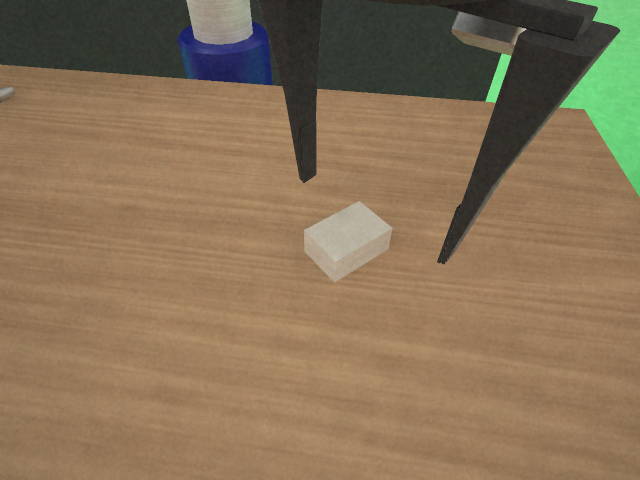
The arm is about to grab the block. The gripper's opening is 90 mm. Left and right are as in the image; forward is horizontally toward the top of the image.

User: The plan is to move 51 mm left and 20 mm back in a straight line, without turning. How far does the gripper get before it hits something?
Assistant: All the way
